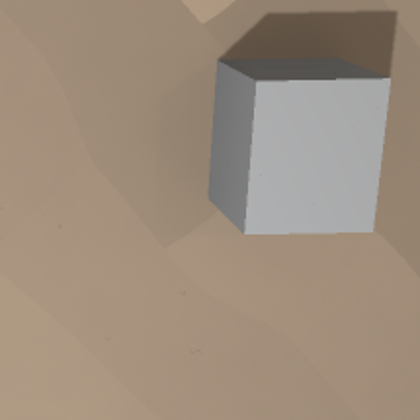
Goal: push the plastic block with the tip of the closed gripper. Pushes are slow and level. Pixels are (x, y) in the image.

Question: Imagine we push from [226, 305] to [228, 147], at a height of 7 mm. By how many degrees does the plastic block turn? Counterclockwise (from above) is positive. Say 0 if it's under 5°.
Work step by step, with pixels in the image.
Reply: In the image, it goes mostly up.
The center of mass is at [292, 142]. Projected to the push's height, it's at [278, 133].
The push's line passes left of the center of mass.
Pushing up, left of the center of mass, turns it clockwise.
Answer: -23
